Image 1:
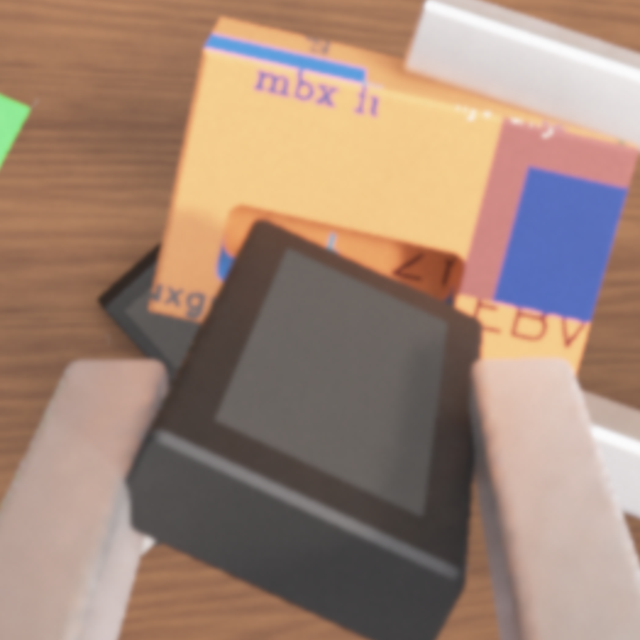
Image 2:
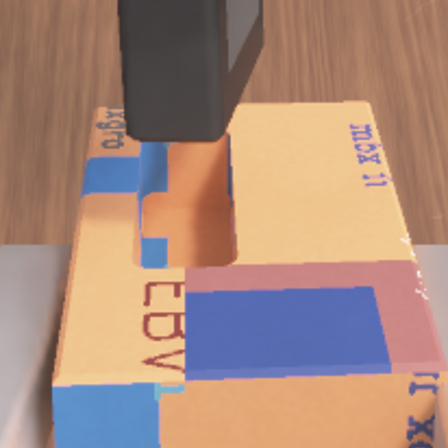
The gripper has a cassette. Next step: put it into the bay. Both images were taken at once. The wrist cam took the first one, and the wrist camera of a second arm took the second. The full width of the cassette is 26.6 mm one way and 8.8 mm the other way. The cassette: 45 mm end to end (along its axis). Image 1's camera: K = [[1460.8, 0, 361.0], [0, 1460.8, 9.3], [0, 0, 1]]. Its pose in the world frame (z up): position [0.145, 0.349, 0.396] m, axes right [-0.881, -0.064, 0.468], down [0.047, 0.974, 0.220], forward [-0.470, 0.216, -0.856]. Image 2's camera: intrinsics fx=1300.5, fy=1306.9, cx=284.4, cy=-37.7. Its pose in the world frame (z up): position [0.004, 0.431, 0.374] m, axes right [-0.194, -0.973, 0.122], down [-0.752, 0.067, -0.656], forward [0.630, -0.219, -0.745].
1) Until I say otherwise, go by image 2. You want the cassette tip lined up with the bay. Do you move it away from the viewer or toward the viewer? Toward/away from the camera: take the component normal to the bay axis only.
Away
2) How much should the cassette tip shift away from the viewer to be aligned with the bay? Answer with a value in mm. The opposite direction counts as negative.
2
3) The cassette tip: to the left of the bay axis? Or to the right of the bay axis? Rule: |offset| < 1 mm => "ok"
Right
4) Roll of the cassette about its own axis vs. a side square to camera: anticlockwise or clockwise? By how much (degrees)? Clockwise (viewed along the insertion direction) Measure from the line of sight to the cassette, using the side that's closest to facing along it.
Clockwise, 12°
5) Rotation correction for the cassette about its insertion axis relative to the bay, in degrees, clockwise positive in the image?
-11
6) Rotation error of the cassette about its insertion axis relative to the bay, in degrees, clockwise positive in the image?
+11
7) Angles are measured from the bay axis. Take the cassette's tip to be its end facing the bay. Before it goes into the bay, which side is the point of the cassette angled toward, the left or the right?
It's angled toward the right.
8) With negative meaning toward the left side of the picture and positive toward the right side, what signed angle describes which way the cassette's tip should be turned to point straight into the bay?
-2°
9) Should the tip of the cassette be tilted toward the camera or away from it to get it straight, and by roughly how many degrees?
Away from the camera, 4°
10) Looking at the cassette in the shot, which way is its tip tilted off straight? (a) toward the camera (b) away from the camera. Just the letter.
a
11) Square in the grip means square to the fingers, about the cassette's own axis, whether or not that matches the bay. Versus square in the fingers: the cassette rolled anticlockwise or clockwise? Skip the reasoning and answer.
Clockwise
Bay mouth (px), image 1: (340, 268)
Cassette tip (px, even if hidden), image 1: (355, 300)
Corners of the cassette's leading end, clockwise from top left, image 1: (259, 218), (481, 322), (450, 382), (231, 280)
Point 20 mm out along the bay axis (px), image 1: (331, 345)
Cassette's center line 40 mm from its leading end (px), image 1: (295, 515)
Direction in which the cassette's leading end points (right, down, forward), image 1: [0.11, -0.23, 0.97]
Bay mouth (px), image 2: (185, 191)
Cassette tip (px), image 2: (201, 89)
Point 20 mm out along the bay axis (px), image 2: (182, 5)
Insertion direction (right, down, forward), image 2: [-0.01, 0.94, 0.34]
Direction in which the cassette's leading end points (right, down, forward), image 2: [0.03, 0.96, 0.26]
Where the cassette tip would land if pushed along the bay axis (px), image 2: (202, 199)
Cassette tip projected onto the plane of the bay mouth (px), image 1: (358, 257)
